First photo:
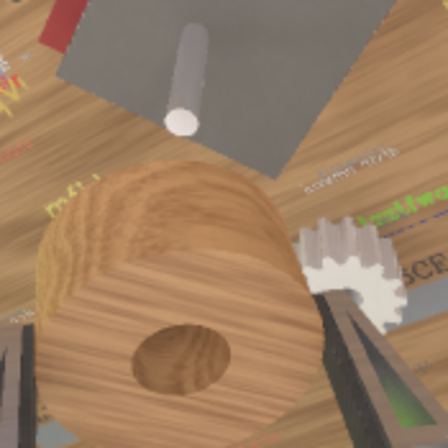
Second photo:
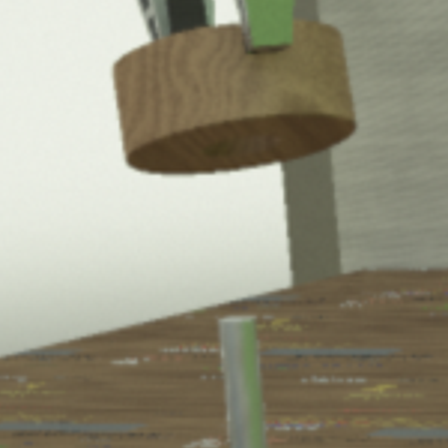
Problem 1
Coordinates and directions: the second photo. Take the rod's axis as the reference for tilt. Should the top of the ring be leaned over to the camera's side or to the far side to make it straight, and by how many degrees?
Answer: To the camera's side, 15 degrees.
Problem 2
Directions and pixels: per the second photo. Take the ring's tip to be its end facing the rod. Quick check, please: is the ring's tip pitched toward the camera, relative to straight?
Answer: Yes
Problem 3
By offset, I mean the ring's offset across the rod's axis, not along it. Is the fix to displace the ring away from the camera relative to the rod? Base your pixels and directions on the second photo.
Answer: No
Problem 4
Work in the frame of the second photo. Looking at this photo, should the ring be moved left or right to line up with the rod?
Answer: It should be moved left.
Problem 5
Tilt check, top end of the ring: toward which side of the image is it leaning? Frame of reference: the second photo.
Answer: Left
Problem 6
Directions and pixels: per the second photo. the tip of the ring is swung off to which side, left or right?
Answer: right
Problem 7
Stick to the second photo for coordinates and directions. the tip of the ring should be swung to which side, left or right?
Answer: left
